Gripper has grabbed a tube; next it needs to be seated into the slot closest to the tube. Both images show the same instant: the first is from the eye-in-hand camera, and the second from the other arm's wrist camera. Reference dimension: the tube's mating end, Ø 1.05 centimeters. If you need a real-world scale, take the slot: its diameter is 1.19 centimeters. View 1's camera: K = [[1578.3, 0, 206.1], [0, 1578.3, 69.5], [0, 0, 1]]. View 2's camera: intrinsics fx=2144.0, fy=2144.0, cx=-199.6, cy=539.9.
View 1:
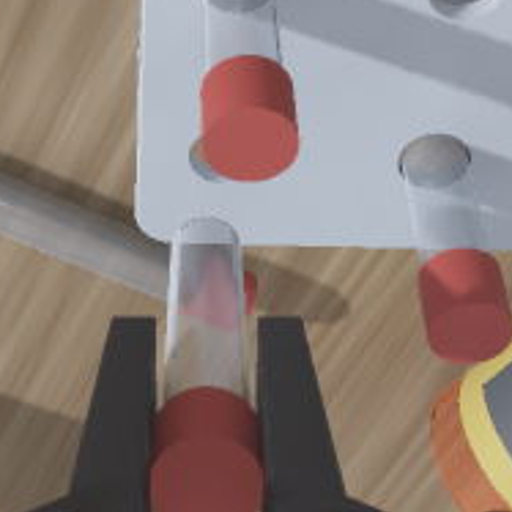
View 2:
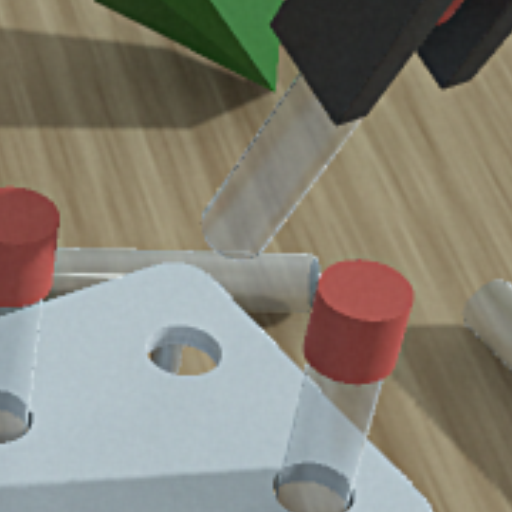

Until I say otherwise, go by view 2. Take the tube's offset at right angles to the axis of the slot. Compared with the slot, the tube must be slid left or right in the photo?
Left

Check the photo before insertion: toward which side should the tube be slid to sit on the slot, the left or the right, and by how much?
The left, 3.8 mm

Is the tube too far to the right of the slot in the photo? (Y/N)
Y

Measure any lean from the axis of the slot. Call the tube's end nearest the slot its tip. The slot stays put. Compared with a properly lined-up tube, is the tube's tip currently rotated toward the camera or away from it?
The tip is rotated 15° away from the camera.

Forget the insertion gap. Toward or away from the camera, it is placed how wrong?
Too far away from the camera

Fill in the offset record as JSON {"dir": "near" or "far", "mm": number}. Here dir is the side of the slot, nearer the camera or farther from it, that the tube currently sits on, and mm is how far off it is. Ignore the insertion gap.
{"dir": "far", "mm": 1.2}

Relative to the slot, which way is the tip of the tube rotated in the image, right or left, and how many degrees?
Left, 16 degrees
